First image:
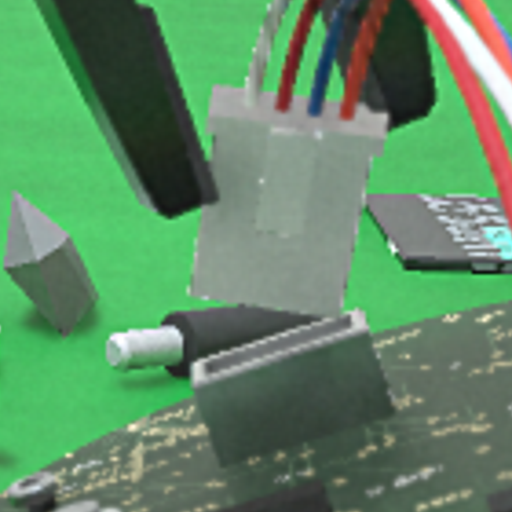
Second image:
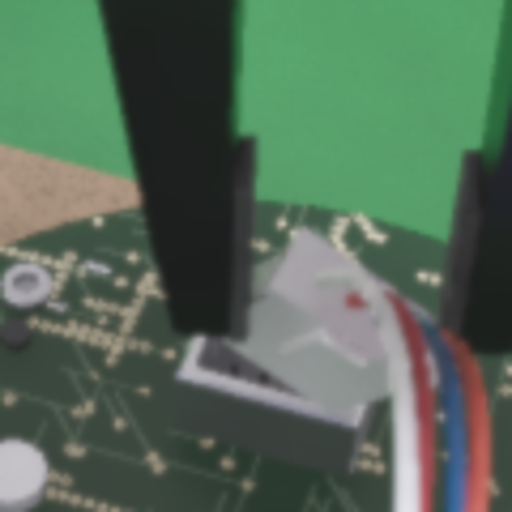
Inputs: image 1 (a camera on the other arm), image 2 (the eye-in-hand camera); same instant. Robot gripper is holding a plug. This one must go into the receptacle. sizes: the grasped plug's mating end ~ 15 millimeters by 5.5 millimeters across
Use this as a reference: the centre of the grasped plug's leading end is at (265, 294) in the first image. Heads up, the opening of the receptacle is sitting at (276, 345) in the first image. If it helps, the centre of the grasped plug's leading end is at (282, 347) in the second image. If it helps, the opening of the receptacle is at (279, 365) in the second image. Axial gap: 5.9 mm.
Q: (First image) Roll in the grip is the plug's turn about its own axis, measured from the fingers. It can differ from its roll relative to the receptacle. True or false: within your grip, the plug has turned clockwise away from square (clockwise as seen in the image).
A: True
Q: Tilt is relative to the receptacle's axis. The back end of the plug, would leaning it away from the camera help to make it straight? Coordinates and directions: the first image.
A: Yes
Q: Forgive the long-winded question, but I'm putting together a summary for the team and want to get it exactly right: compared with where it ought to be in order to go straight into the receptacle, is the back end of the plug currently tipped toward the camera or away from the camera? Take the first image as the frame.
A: Toward
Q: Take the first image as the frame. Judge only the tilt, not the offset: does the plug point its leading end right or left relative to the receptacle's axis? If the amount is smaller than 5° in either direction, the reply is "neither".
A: Left
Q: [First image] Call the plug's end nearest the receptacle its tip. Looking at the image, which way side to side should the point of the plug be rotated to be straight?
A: Right
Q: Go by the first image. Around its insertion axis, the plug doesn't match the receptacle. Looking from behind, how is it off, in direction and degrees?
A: Clockwise by 7.2°
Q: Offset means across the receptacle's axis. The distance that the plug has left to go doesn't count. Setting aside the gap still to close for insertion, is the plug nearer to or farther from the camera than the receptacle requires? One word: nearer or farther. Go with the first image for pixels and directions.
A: nearer
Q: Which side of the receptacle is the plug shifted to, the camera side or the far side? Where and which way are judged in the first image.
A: The camera side, 2 mm.
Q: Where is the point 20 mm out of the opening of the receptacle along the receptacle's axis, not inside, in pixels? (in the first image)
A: (212, 161)
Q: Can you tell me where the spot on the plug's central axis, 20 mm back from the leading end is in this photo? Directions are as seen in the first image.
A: (296, 119)
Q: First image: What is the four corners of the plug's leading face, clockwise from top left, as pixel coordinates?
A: (192, 269), (343, 291), (340, 321), (187, 298)
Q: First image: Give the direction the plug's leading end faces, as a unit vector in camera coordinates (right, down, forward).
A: [-0.02, 0.80, 0.59]
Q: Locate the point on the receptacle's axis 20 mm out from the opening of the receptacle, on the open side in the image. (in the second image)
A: (288, 229)
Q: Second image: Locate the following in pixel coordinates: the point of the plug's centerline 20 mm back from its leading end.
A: (362, 313)
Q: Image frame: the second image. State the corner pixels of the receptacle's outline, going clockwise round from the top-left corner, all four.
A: (213, 320), (365, 363), (347, 411), (192, 367)
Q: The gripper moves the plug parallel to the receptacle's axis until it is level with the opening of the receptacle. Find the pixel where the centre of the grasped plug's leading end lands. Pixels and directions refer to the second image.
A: (279, 384)
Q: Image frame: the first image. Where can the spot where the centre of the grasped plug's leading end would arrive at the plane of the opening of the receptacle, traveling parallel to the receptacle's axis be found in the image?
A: (284, 348)
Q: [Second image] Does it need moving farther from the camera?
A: Yes.
